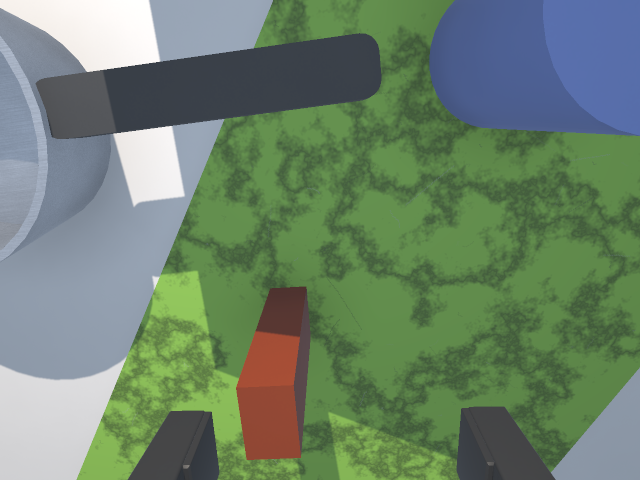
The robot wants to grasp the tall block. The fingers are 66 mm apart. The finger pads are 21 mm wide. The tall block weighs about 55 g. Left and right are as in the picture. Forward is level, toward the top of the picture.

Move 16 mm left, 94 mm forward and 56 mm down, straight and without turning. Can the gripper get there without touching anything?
Yes

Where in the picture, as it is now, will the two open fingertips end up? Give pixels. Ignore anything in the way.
(194, 93) and (387, 86)

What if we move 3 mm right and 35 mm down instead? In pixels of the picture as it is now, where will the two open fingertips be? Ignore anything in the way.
(251, 368) and (437, 365)

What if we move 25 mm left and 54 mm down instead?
(190, 339) and (354, 336)

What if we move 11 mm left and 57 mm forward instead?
(151, 243) and (433, 236)

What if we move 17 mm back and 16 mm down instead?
(233, 448) and (437, 445)

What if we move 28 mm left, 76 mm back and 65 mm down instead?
(206, 466) and (343, 465)

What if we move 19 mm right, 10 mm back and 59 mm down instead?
(299, 354) and (457, 351)
